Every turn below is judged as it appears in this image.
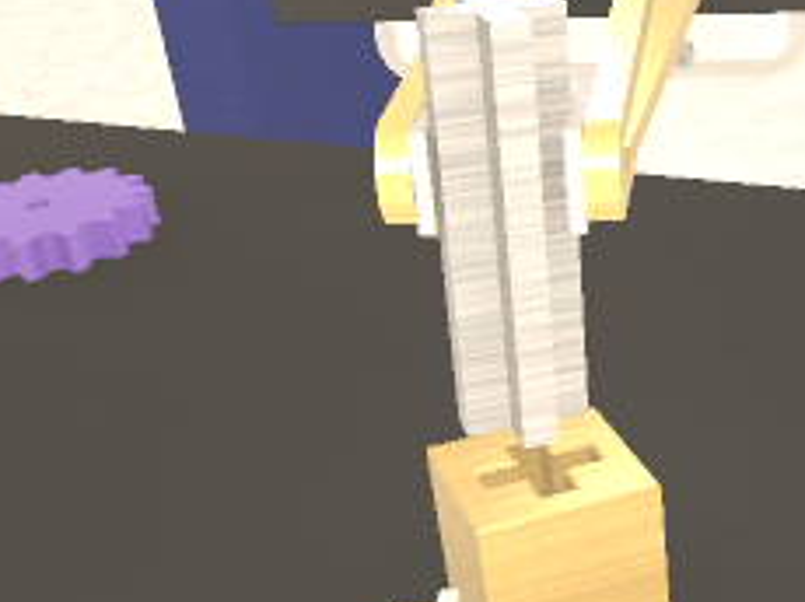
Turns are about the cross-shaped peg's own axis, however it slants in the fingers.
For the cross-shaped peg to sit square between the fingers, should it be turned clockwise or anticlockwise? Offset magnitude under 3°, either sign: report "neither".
clockwise
